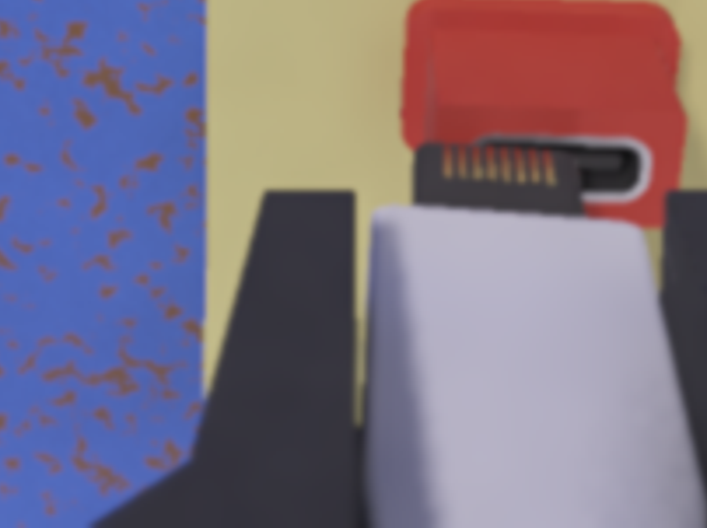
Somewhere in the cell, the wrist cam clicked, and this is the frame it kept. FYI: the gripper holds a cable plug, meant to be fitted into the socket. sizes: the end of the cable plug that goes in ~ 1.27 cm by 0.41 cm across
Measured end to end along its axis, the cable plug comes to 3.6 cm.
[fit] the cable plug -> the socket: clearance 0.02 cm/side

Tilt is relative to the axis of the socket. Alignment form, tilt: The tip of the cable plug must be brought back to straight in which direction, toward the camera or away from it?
The tip must be brought back 2° away from the camera.
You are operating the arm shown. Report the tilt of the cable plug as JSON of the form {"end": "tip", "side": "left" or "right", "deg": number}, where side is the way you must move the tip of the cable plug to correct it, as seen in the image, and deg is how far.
{"end": "tip", "side": "left", "deg": 3}
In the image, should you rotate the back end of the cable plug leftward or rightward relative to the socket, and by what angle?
Rightward, 3°
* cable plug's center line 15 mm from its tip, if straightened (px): [516, 311]
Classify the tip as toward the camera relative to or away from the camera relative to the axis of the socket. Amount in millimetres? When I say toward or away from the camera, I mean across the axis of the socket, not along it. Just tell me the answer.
1.5 mm toward
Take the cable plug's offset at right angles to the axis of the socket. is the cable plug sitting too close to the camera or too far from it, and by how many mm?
too close to the camera, 1.5 mm
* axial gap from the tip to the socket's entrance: 0.4 mm
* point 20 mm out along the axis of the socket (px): [604, 373]
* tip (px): [493, 165]
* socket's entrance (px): [557, 167]
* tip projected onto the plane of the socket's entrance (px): [493, 162]
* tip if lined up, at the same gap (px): [558, 171]
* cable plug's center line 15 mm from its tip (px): [507, 319]
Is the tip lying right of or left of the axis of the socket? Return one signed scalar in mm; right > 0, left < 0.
-4.9
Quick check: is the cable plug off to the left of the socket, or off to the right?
It's off to the left.
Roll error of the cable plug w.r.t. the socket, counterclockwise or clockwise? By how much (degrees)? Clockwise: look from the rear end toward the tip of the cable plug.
1 degree clockwise
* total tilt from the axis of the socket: 3 degrees
